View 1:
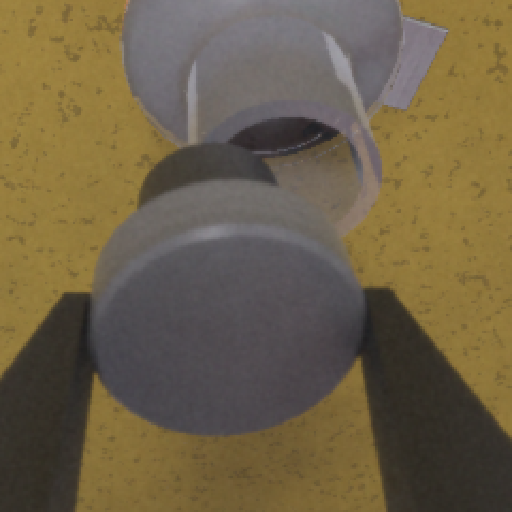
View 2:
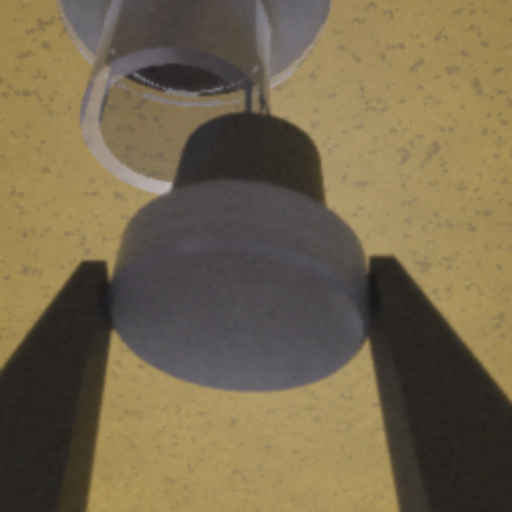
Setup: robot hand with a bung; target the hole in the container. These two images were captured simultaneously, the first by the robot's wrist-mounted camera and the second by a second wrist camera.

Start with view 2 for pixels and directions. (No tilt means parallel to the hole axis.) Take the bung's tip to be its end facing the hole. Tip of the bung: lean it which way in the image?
Left
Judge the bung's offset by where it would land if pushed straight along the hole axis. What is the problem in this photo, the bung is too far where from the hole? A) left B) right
B
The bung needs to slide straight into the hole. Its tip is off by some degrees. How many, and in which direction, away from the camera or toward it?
4.4 degrees, toward the camera.
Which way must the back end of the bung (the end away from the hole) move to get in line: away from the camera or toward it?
Toward it
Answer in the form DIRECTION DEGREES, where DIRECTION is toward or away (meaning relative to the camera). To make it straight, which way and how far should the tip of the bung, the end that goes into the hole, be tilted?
away 4.4
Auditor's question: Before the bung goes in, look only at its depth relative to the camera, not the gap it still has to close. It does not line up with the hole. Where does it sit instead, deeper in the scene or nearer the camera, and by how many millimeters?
Deeper in the scene, 1 mm
